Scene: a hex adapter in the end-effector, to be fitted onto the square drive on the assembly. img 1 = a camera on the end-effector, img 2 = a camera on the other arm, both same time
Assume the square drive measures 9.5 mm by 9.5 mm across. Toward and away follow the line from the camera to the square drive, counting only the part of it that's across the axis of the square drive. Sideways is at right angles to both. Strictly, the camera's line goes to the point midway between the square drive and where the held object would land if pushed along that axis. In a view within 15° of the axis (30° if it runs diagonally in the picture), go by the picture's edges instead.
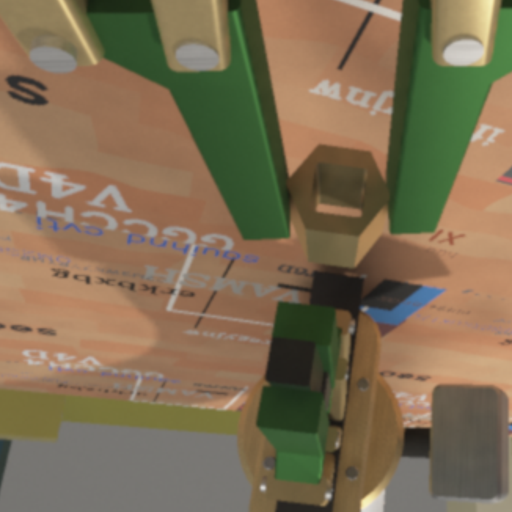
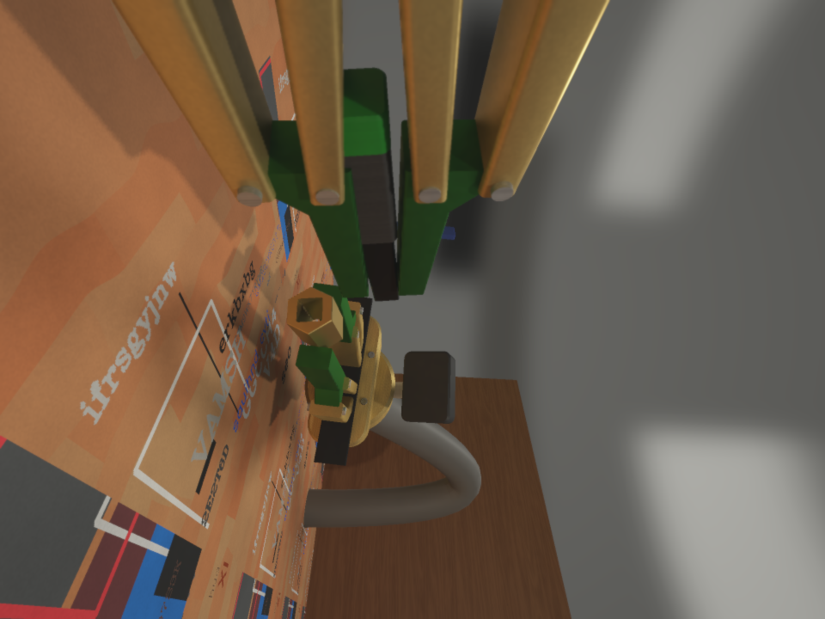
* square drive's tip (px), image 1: (290, 361)
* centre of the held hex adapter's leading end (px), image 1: (336, 227)
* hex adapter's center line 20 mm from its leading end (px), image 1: (338, 194)
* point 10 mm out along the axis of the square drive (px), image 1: (285, 354)
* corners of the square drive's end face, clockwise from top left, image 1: (271, 336), (316, 341), (309, 386), (263, 381)
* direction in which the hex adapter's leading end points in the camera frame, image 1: [-0.10, 0.27, 0.96]
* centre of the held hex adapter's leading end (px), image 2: (309, 309)
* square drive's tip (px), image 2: (386, 289)
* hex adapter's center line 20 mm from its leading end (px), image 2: (321, 327)
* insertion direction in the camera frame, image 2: [-0.01, -0.35, -0.94]
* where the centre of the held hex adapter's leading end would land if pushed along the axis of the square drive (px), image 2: (308, 307)
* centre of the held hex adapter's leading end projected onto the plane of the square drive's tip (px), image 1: (336, 230)
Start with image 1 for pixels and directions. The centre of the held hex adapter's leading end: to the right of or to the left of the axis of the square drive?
right
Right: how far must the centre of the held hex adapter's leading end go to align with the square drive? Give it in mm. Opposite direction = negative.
-9
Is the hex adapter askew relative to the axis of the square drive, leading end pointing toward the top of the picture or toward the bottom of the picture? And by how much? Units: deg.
0 degrees
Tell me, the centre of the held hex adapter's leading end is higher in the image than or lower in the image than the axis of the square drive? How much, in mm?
higher, 29 mm
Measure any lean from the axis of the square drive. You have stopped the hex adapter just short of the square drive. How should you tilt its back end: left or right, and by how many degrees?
Left, 2°
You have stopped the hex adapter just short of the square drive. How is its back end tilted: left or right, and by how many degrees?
Right, 2°
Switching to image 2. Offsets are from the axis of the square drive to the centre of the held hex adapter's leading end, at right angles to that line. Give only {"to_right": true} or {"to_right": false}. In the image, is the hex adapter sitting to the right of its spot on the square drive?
{"to_right": false}
